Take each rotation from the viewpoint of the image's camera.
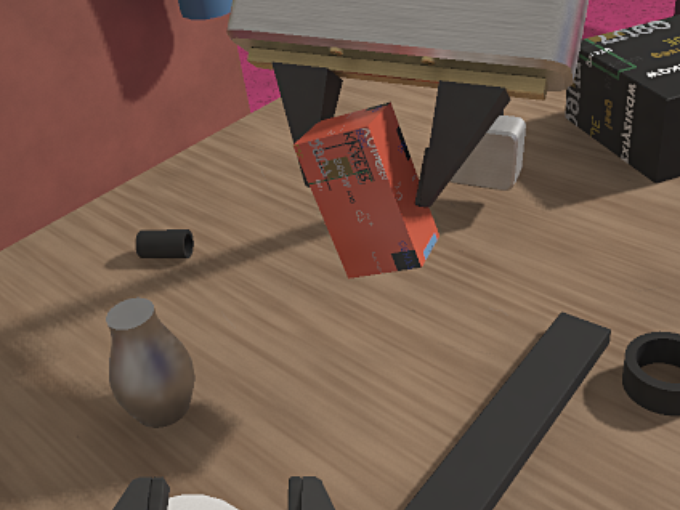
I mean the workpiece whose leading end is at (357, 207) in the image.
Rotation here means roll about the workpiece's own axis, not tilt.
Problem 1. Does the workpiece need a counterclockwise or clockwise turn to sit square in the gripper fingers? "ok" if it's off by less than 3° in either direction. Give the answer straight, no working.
Clockwise
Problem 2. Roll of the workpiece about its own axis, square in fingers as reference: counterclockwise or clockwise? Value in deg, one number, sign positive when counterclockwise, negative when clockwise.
+21.6
